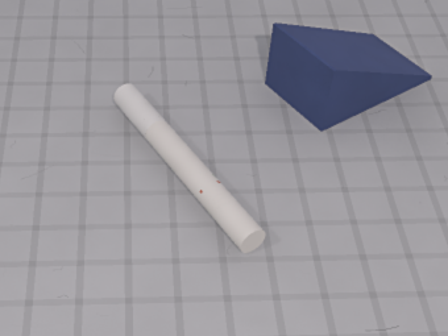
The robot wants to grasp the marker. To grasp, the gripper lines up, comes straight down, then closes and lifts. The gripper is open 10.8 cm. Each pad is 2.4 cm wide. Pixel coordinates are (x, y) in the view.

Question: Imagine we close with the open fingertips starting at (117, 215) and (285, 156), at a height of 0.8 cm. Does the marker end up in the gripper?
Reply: Yes.
